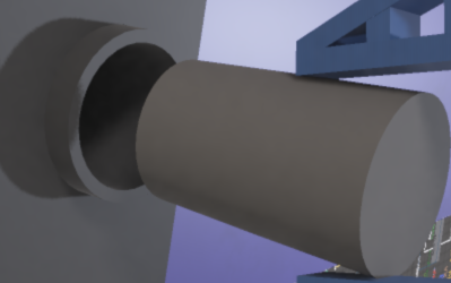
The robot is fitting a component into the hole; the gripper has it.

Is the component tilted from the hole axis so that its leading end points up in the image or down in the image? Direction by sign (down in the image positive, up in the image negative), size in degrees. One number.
1

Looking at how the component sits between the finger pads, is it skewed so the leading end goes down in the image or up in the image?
Up

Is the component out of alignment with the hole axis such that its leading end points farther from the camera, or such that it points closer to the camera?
Closer

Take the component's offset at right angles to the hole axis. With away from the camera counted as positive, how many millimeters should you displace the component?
1.5 mm

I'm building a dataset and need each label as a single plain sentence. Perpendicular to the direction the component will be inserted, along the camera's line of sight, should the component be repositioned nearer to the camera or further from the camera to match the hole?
It should be repositioned further from the camera.
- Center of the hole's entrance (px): (135, 117)
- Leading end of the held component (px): (183, 131)
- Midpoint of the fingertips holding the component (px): (311, 175)
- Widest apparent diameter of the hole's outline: 150 px
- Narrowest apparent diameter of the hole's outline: 104 px
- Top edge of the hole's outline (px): (154, 44)
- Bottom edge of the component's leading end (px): (166, 200)
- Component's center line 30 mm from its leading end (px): (353, 173)
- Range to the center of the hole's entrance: 15.8 cm
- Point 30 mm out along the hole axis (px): (281, 156)
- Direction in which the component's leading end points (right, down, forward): [-0.78, -0.23, 0.58]
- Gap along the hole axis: 12.1 mm
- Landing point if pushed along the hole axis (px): (129, 116)
